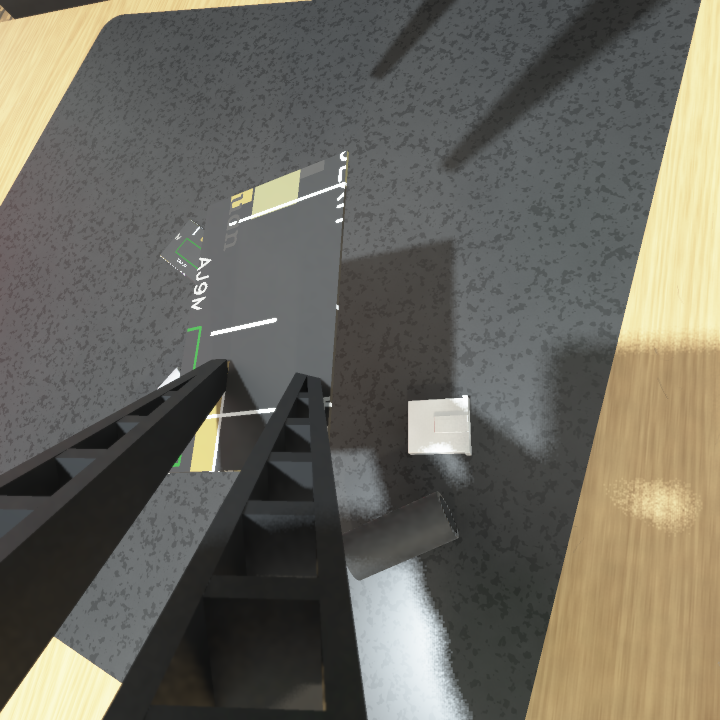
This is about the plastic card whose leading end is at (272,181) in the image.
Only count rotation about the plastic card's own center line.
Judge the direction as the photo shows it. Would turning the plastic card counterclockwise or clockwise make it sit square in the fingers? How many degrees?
30 deg clockwise
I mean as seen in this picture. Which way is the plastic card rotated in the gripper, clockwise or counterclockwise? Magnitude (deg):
30 deg counterclockwise
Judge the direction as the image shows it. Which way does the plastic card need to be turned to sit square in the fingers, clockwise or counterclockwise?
clockwise
